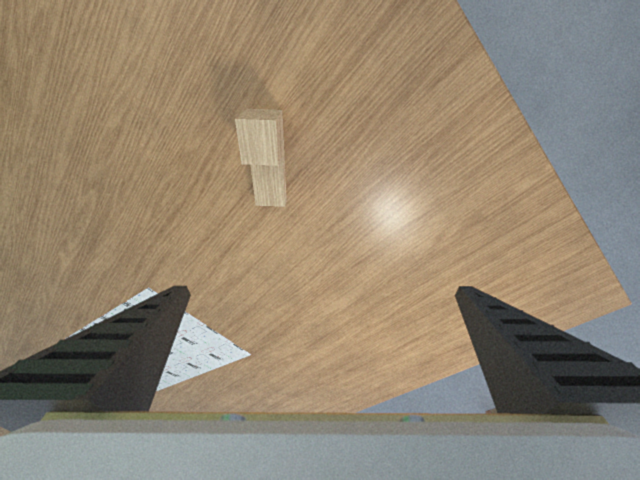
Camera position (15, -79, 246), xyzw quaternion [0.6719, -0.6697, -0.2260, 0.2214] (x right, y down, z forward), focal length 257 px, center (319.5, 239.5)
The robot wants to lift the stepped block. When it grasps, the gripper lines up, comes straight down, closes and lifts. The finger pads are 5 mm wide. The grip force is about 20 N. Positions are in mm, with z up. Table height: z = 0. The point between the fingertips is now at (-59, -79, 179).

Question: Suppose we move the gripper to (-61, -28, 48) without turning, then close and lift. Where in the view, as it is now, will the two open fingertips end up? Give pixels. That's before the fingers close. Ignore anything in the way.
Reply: (194, 166) and (322, 166)

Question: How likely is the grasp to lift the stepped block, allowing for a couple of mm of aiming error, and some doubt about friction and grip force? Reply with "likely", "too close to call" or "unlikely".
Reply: unlikely

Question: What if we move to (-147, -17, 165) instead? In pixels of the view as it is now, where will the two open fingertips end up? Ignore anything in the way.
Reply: (143, 366) and (304, 367)

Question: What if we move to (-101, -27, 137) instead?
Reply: (153, 282) and (320, 283)
